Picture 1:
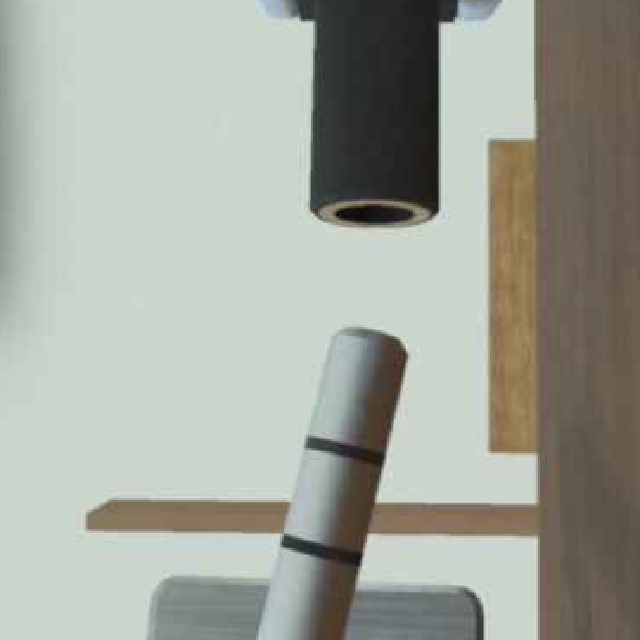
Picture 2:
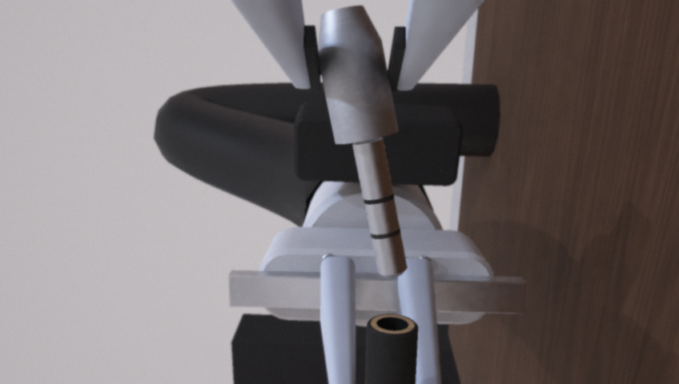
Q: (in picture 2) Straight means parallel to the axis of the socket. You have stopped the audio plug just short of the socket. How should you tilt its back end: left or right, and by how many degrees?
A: Right, 12°
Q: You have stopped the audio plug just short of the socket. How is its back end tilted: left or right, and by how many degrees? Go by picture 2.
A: Left, 12°
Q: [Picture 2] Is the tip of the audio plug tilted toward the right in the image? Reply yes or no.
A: yes
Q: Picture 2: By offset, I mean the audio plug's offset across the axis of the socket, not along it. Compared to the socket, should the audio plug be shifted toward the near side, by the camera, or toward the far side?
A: Toward the near side, 2.4 mm.
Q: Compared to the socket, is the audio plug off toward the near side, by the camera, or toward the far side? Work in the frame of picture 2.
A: Toward the far side, 2.4 mm.
